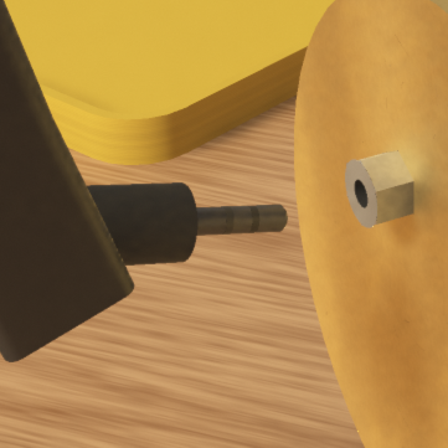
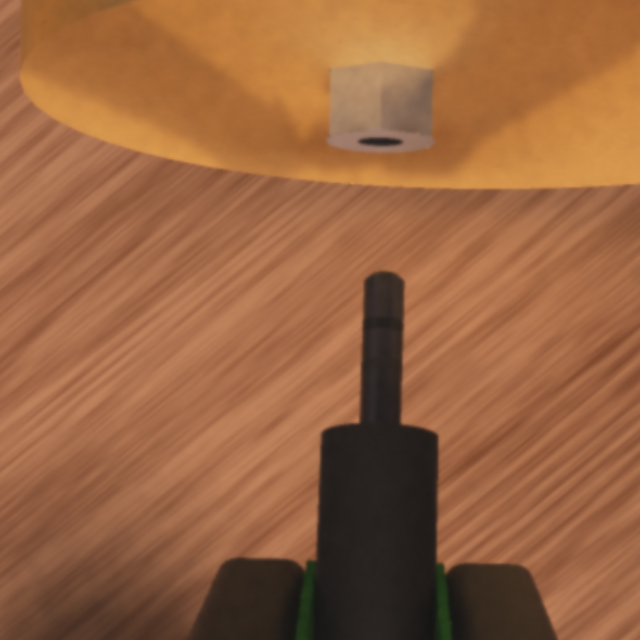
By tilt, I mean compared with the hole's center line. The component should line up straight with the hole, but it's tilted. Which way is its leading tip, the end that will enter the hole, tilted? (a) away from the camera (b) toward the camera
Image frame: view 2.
a
